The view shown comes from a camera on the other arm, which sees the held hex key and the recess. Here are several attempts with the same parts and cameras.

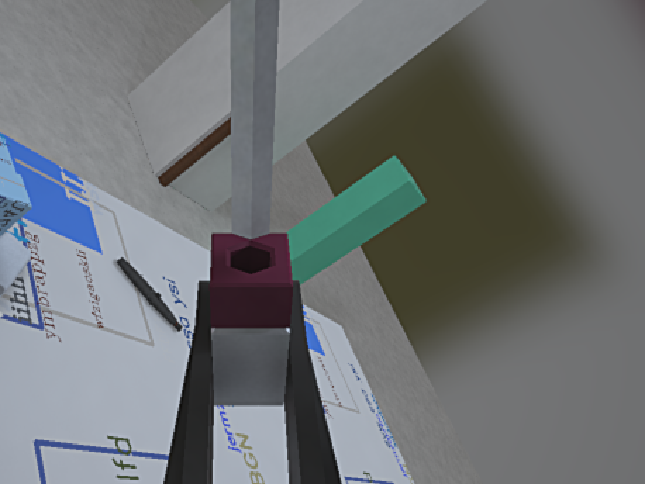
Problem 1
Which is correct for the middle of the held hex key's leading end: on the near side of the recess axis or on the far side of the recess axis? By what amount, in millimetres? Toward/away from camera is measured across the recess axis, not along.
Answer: 0 mm

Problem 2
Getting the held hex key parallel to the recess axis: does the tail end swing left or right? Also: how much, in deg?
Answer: 0 deg

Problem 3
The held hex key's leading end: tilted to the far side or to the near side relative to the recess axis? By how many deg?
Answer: 0 deg
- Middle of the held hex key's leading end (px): (250, 228)

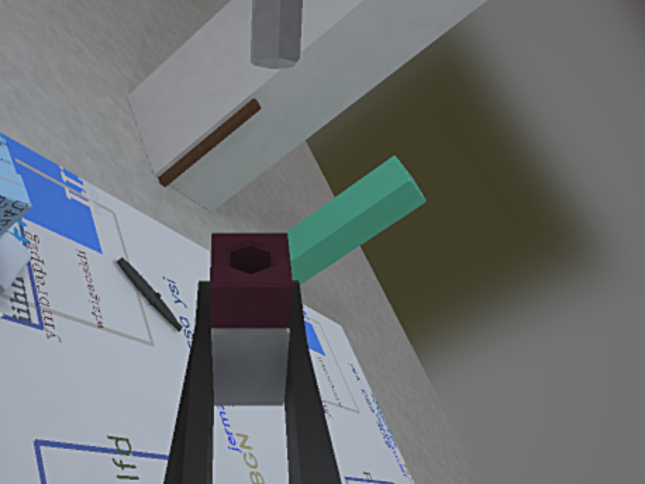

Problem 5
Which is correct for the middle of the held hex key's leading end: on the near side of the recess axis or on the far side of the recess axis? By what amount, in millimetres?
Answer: Near side, 1 mm

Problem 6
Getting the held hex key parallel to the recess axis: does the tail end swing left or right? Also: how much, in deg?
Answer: Left, 1 deg

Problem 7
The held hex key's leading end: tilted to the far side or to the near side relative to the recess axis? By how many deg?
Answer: Near side, 35 deg
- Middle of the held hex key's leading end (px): (274, 63)

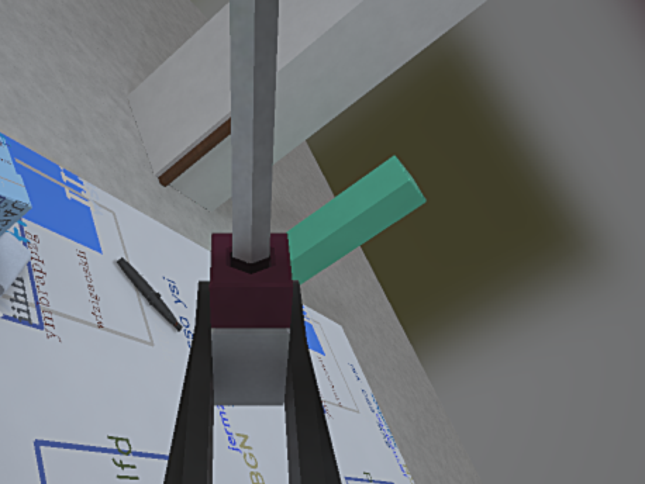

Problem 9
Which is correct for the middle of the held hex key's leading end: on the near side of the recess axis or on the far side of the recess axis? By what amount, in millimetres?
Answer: 0 mm

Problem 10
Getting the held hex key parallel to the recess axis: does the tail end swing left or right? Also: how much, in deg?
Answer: 0 deg

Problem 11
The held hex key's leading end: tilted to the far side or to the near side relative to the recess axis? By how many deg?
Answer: 0 deg
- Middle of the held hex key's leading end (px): (250, 252)

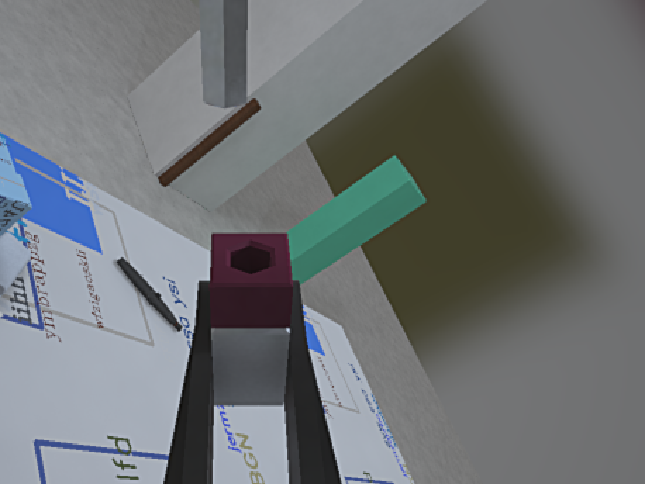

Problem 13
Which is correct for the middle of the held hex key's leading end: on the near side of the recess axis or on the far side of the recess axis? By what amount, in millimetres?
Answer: Far side, 1 mm

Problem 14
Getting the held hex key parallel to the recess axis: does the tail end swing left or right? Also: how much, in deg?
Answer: 0 deg

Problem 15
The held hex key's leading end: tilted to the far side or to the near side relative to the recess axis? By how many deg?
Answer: 0 deg
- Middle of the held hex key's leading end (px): (225, 99)

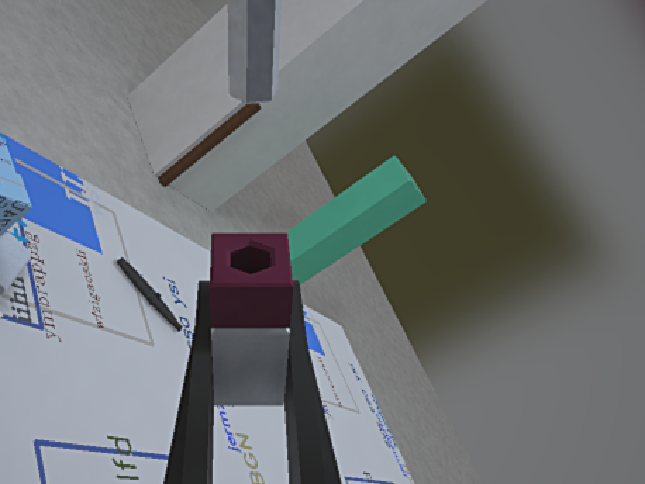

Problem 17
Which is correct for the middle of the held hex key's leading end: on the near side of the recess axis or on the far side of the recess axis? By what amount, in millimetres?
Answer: 0 mm

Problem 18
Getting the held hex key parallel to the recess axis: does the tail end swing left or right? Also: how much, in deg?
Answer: 0 deg

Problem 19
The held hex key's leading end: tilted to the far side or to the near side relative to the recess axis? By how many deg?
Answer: 0 deg
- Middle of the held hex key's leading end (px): (253, 94)

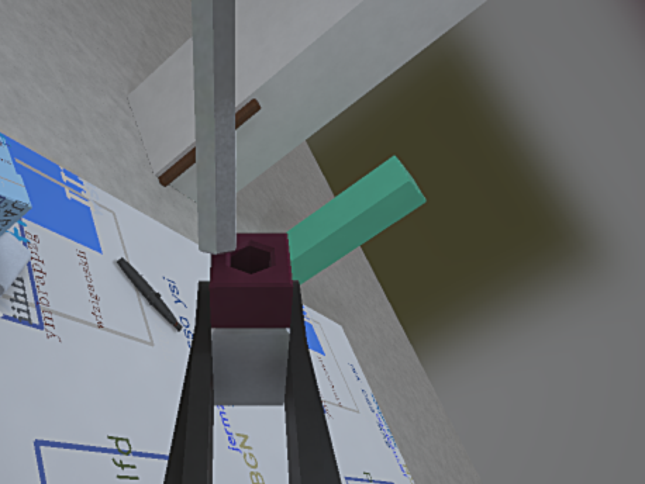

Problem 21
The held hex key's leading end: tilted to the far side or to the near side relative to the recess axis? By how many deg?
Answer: Near side, 19 deg
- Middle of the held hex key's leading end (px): (217, 249)

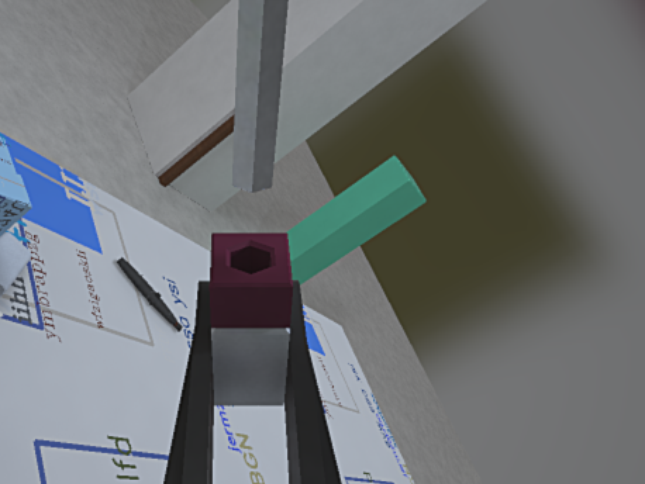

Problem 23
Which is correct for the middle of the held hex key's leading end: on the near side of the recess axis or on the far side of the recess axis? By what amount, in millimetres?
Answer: 0 mm

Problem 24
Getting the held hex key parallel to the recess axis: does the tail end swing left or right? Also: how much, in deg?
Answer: Left, 2 deg

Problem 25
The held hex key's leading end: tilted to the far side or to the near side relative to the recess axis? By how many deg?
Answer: 0 deg
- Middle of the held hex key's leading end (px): (251, 182)

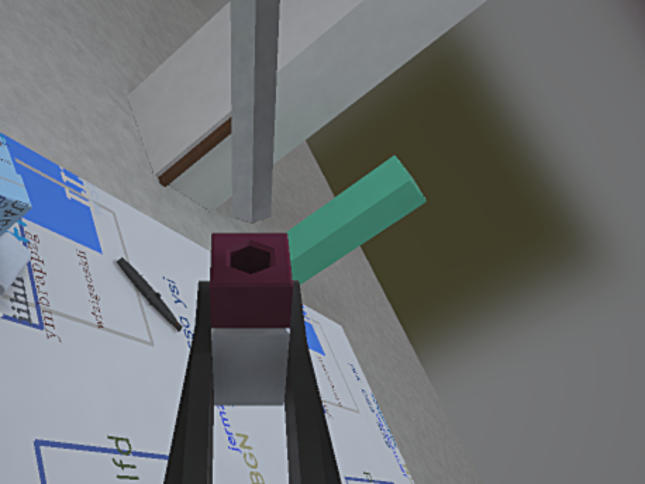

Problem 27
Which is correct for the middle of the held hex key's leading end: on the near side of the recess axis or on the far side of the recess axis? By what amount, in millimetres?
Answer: 0 mm

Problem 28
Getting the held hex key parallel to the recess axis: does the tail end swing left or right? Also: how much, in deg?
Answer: 0 deg

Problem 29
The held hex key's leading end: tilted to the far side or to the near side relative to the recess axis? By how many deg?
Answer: 0 deg
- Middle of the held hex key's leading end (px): (251, 212)
